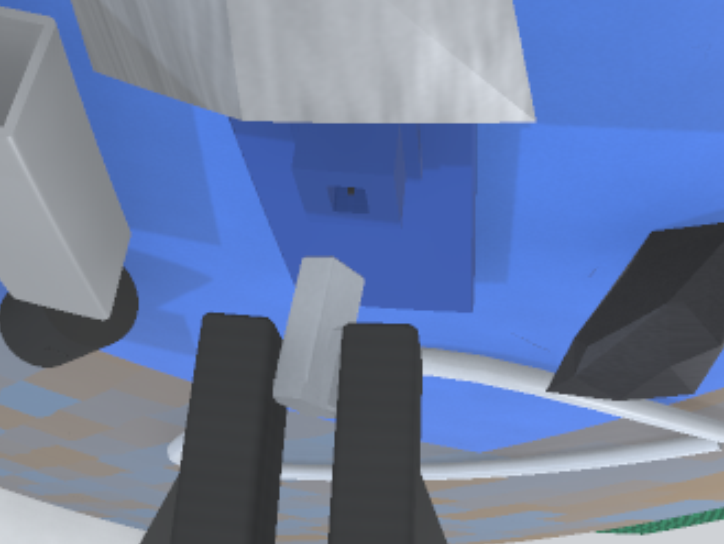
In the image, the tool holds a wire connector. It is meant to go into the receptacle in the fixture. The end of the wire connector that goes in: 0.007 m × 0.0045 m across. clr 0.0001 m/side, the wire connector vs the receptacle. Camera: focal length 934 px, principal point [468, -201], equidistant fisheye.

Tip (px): [334, 267]
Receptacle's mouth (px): [348, 200]
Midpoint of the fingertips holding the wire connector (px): [316, 340]
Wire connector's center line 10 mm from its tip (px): [317, 346]
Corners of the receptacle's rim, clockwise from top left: [326, 185], [364, 188], [369, 214], [332, 211]
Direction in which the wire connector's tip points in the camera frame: [0.12, -0.64, 0.76]
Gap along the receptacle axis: 11 mm
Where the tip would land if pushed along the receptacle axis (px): [344, 189]
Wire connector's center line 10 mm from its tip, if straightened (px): [323, 346]

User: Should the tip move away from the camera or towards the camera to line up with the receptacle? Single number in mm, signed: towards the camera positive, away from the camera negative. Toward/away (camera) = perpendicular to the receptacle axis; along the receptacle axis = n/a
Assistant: -3

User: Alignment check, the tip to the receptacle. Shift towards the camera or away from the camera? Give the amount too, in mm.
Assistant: 3 mm away

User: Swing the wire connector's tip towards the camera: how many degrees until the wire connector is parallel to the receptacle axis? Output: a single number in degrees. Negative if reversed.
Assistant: -3

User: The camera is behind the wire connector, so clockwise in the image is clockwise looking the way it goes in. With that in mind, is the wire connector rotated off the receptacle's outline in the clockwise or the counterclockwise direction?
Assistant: It's rotated off in the counterclockwise direction.

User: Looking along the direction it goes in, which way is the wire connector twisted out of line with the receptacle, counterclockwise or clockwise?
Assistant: It's twisted 27° counterclockwise out of line.

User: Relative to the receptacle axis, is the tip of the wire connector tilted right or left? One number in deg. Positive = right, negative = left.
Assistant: 4

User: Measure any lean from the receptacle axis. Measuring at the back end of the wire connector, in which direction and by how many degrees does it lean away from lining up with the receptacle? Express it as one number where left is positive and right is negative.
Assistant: +4°

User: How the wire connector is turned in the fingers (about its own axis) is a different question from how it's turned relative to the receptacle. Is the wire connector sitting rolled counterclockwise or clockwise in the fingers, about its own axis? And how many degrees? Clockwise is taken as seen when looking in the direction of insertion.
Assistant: 27° counterclockwise
